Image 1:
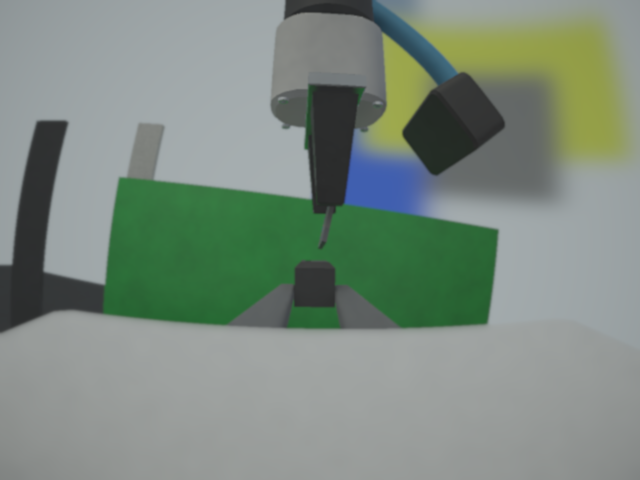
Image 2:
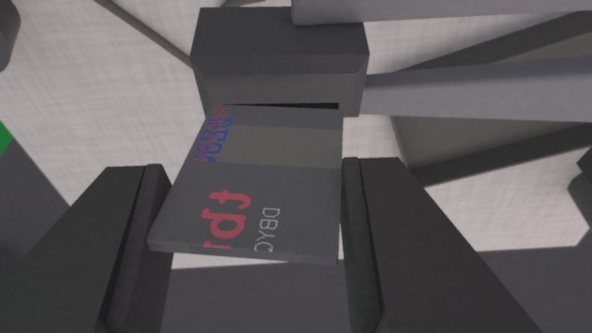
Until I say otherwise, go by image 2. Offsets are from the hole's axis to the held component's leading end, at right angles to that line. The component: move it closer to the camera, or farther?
Farther
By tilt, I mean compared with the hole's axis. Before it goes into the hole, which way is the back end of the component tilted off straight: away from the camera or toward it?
The back end is tilted 12° toward the camera.
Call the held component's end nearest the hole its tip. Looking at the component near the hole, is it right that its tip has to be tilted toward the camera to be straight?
Yes
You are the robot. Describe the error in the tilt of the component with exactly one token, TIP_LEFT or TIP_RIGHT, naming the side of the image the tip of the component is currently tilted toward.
TIP_RIGHT
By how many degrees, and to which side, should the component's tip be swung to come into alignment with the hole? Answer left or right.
8 degrees, left
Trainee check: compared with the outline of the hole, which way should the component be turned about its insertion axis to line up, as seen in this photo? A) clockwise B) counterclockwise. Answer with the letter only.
A
